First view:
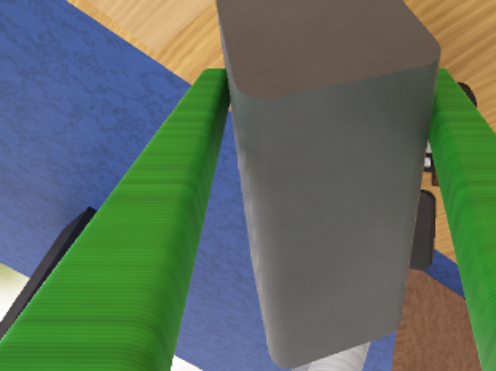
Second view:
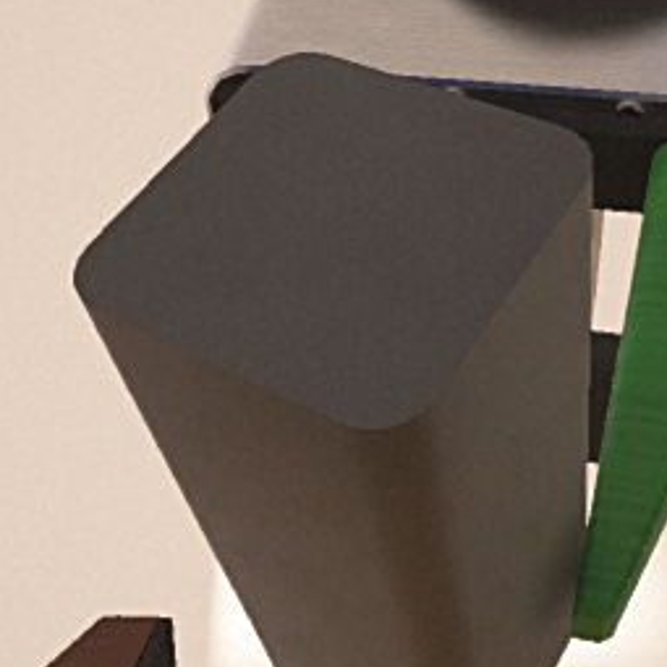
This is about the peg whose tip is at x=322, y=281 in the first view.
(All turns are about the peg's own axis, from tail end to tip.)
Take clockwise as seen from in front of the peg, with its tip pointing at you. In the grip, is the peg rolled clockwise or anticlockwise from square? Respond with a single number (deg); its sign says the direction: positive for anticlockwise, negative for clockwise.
-17.3
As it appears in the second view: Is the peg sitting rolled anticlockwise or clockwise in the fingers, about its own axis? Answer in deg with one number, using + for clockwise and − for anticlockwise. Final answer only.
17.3
